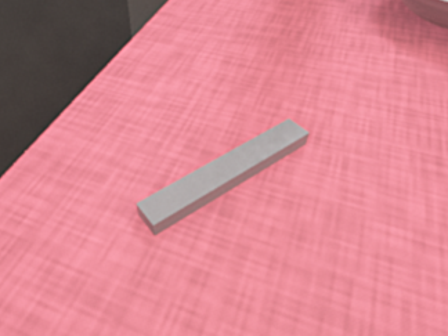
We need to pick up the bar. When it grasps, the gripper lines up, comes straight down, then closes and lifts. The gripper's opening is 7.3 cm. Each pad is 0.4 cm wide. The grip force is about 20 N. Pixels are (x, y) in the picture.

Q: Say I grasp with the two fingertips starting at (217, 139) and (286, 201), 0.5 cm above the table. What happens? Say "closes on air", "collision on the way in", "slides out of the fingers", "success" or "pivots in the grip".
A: success
